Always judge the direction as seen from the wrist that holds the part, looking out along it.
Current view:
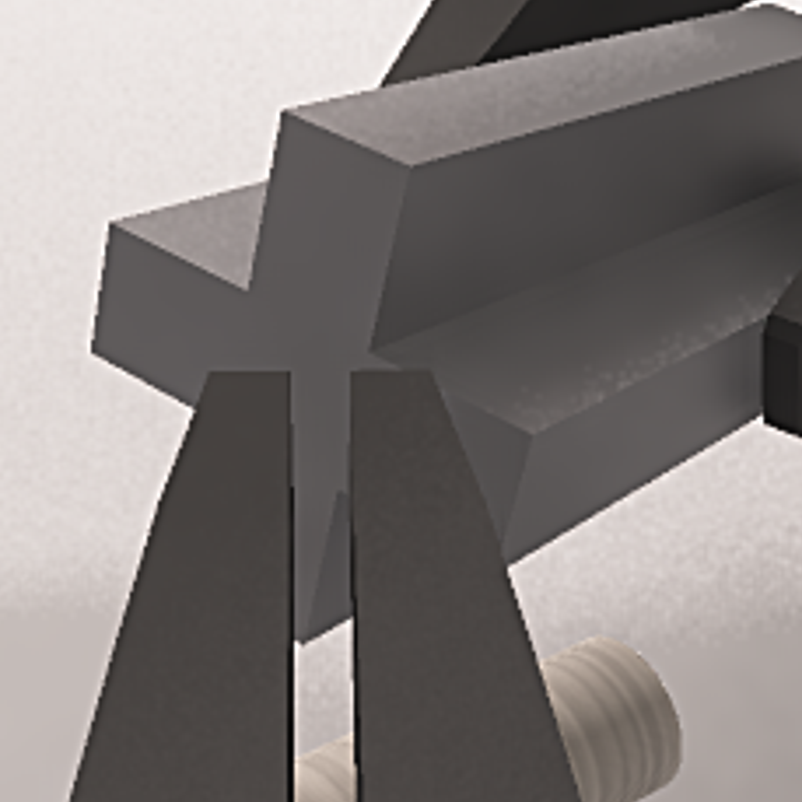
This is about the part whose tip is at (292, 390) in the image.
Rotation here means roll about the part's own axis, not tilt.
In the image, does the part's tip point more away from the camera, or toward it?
toward
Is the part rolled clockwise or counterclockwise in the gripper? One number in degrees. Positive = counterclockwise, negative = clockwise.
4
